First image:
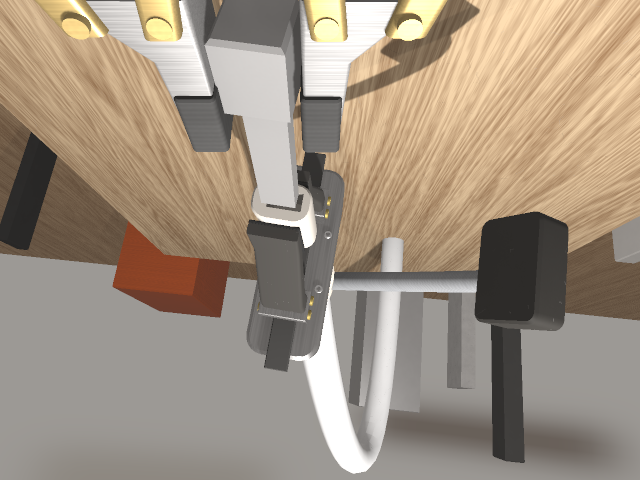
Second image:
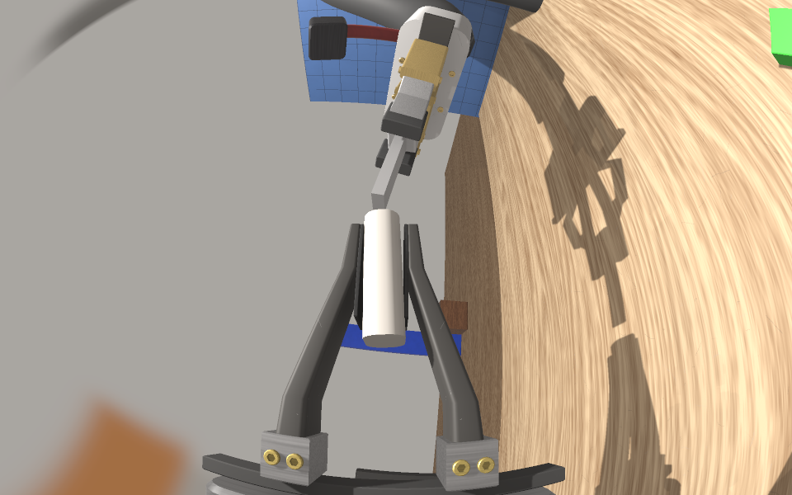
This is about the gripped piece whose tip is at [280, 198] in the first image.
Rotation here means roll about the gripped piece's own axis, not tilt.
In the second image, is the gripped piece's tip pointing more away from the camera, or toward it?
toward

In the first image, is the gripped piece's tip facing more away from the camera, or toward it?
away

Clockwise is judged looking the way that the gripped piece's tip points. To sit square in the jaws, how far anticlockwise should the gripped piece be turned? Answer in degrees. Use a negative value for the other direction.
10
